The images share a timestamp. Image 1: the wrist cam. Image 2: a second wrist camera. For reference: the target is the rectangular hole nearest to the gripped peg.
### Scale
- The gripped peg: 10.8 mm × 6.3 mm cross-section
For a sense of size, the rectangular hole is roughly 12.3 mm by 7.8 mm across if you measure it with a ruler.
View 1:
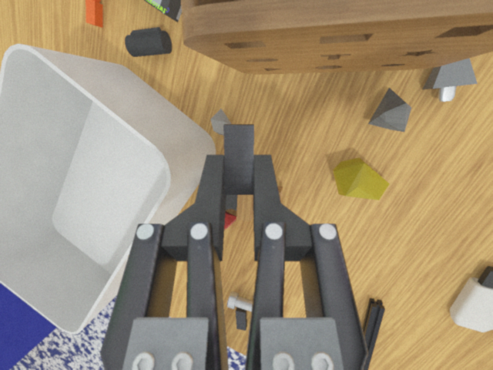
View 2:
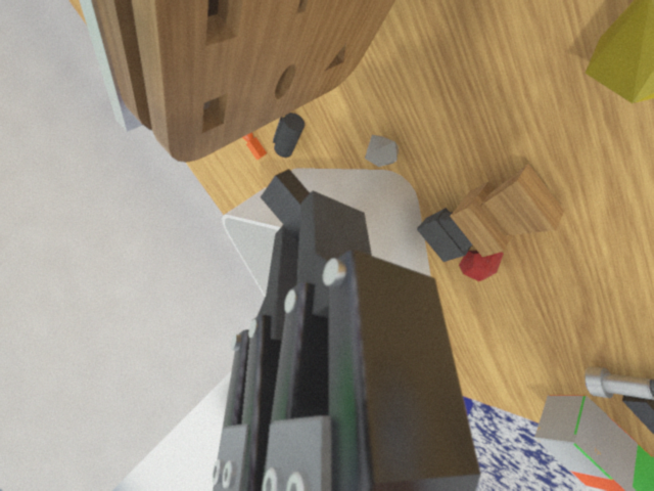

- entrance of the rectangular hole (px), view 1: x=245, y=45
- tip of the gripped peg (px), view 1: x=239, y=124
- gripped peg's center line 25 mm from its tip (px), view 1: x=239, y=189
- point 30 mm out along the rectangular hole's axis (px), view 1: x=245, y=140
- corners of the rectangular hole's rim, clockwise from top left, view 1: x=223, y=43, x=262, y=40, x=266, y=46, x=230, y=48
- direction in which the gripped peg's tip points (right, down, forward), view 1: [0.01, -0.95, -0.31]
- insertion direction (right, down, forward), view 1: [0.00, -0.94, -0.34]
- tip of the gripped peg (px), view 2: x=274, y=183
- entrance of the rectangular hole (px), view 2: x=214, y=114
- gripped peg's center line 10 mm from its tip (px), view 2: x=296, y=209
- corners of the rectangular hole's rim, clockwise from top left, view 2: x=203, y=103, x=228, y=93, x=223, y=123, x=202, y=133
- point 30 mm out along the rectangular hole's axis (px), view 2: x=286, y=194
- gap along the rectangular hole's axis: 25 mm
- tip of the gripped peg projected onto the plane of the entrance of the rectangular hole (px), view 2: x=217, y=119
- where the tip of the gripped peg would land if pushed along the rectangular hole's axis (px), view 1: x=238, y=46
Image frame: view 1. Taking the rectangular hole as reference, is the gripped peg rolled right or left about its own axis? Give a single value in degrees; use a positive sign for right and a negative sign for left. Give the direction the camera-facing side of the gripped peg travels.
14
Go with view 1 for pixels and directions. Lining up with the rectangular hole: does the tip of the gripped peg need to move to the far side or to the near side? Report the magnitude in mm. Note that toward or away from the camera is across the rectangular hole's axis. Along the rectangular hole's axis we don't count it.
near side, 2 mm
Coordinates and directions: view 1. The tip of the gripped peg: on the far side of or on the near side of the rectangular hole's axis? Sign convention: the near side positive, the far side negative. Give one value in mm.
-2
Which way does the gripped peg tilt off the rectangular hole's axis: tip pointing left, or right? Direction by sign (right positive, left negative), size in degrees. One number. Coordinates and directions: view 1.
0
